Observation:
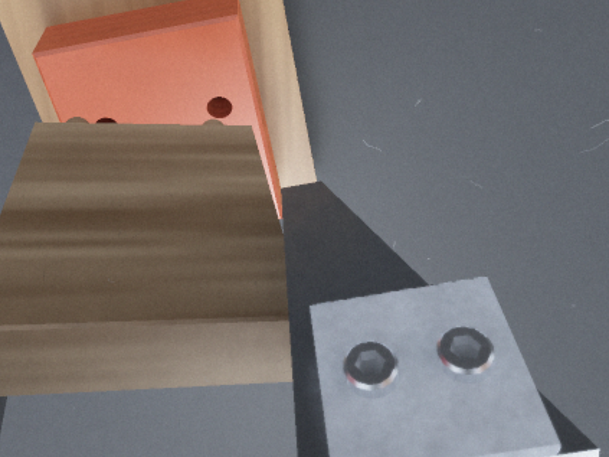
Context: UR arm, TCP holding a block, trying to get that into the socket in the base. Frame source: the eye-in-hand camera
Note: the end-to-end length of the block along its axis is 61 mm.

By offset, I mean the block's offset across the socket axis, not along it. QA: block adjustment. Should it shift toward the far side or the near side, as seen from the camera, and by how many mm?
Far side, 9.0 mm
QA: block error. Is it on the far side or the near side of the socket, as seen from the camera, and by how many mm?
Near side, 9.0 mm
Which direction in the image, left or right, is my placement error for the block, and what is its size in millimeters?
Left, 3.2 mm
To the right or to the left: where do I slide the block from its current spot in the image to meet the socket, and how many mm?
To the right, 3.2 mm
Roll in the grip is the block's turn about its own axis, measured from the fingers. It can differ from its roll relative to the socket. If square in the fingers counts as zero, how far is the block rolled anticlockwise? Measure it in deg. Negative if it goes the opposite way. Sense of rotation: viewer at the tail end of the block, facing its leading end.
-16
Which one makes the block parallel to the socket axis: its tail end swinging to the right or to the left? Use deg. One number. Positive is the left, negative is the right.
4
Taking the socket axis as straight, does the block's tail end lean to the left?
no
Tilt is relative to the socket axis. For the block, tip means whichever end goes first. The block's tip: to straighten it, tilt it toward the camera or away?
Toward, by 8°.
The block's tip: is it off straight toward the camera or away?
Away, by 8°.
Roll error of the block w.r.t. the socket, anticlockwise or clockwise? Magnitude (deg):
clockwise, 17°
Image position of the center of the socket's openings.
(163, 118)
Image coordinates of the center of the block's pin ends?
(146, 128)
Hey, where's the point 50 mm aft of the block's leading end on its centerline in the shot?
(140, 295)
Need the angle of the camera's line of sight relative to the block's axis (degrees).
27°
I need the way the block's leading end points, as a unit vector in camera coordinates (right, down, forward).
[-0.14, -0.36, 0.92]
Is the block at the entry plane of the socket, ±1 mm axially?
no
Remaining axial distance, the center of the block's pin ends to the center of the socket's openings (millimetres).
18.0 mm
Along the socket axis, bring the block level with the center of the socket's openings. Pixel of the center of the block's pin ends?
(154, 83)
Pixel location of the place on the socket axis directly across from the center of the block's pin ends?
(155, 165)
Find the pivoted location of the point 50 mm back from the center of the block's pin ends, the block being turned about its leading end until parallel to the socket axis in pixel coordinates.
(106, 332)
